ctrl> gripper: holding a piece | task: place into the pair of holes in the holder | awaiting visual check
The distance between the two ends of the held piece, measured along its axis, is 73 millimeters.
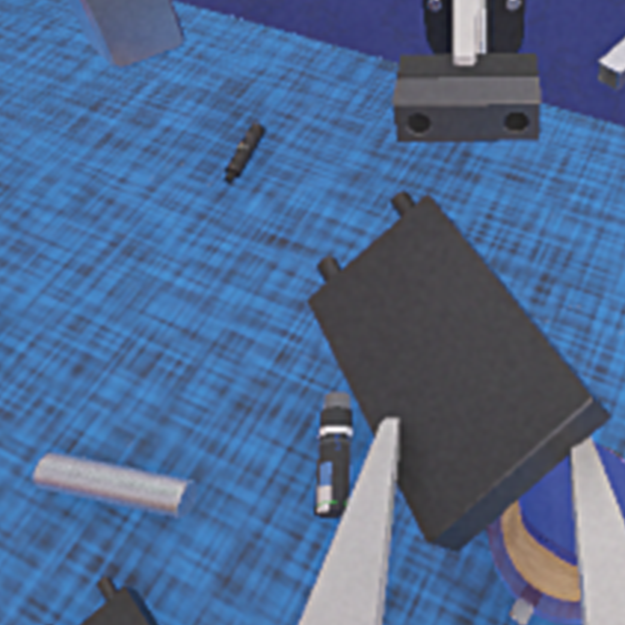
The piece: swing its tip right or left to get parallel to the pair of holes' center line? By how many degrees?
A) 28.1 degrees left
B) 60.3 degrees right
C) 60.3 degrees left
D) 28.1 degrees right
D
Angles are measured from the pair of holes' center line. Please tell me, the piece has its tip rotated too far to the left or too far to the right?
Too far to the left.
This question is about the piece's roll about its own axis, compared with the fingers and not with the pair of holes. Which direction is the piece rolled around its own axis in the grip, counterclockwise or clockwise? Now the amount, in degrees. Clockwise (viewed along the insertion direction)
29.4 degrees counterclockwise
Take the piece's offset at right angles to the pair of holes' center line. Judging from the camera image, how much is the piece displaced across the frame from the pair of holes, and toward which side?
21.2 mm toward the left
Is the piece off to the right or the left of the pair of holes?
It's off to the left.
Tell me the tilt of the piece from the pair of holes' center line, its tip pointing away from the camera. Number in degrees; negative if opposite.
9.0
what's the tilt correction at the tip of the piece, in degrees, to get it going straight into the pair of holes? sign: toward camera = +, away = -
+9.0°
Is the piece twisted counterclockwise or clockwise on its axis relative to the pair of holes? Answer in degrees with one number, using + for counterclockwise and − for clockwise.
28.6
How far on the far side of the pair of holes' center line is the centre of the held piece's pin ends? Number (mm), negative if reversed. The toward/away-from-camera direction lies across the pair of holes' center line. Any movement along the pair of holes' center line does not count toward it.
22.8
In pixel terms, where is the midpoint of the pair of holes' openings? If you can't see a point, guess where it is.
x=467, y=123
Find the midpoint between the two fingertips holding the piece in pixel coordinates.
x=483, y=423
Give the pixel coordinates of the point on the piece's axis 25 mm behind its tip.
x=406, y=297
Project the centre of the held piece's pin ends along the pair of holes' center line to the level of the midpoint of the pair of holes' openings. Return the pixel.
x=371, y=185
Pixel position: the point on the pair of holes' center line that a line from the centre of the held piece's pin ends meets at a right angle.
x=465, y=168
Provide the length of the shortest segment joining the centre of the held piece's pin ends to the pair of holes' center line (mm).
31.2
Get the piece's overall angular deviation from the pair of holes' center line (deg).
29.4
